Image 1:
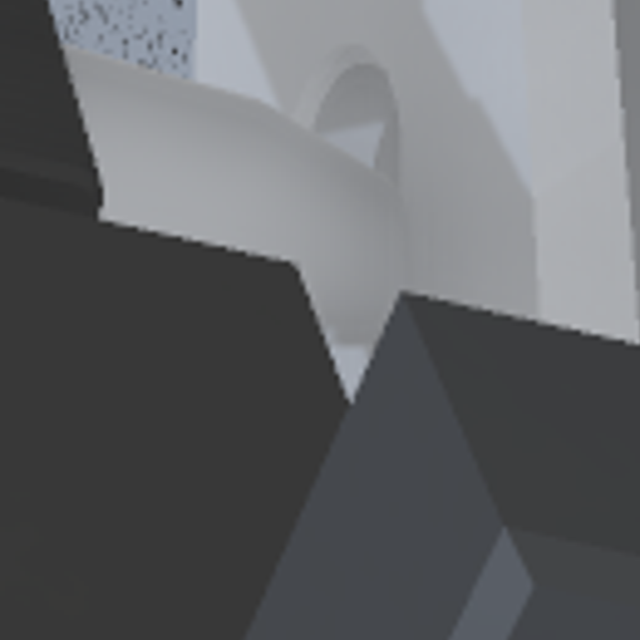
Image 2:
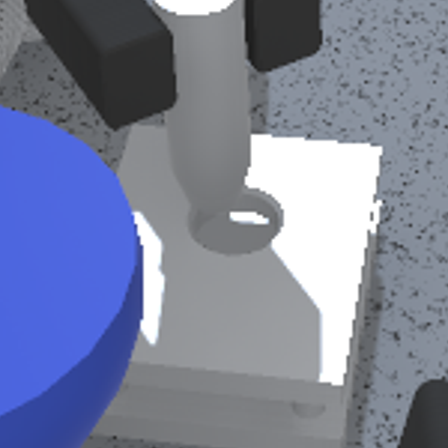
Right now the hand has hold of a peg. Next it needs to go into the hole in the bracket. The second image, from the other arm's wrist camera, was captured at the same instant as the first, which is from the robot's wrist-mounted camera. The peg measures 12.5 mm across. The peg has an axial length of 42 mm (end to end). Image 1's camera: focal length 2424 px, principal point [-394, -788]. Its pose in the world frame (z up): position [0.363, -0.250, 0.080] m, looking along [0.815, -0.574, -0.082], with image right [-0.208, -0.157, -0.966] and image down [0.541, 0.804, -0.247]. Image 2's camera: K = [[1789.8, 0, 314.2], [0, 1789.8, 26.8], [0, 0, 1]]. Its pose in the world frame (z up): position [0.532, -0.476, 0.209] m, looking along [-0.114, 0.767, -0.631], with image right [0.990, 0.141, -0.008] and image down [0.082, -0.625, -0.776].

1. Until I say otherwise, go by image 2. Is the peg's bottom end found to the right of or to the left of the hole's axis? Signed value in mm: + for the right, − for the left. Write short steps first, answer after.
Leading end at [213, 192], hole at [235, 219]
Gap along the axis ≈ 0.4 mm
Pushed straight in, it lands at [213, 194]
Its miss has a component of 20.6 px to the left
Scale that way ≈ 6.63 px/mm
Offset = 20.6 / 6.63 = 3.1 mm
So: -3.1

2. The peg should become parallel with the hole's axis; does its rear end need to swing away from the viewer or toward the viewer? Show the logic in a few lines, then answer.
Leading end at [213, 192]
30 mm back along its center line: [201, 46]
If it were straight, that would be at [204, 40]
The difference has a component of 6.2 px toward the viewer
At about 4.5 px/mm, that's 6.2 / 4.5 = 1.4 mm
Its rear end leans asin(1.4 / 30) = 3° that way, so its leading end points away from the viewer
So: away

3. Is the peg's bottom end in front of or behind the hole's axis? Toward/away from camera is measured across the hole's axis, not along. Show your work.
Image 2: leading end at [213, 192], hole at [235, 219]
Image 1: leading end at [370, 259], hole at [338, 182]
Let g be the gap along the axis, d the offset away from image 2's camera, and s the offset to the right in image 2
s ≈ -3.1 mm
In image 2 it looks 4.3 mm out along the axis: 0.71 g + 0.71 d + 0.01 s = 4.3
In image 1 it looks -2.0 mm out along the axis: 0.91 g - 0.21 d + 0.37 s = -2.0
Solving: g = 0.4 mm, d = 5.7 mm
So: behind
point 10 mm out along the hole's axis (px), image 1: [165, 143]
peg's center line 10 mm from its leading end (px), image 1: [190, 208]
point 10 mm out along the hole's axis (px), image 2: [233, 170]
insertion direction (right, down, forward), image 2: [0.01, 0.78, 0.63]
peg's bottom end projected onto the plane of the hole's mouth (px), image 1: [376, 260]

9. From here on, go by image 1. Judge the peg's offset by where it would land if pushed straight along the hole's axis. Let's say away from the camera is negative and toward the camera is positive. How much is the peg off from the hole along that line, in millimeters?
+5.5 mm

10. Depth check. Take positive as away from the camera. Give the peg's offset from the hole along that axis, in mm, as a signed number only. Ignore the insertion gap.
-5.5
